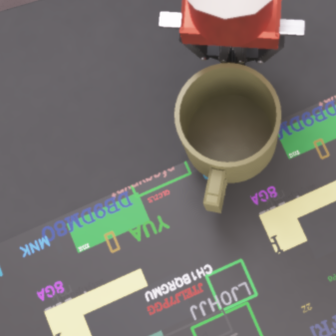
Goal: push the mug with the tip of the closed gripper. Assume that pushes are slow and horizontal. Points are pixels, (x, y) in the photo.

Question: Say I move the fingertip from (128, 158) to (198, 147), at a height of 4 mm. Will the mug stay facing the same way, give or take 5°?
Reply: Yes

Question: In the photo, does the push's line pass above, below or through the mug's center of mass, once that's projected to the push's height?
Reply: Through it

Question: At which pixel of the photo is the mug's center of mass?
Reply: (227, 135)

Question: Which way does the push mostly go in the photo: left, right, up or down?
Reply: right
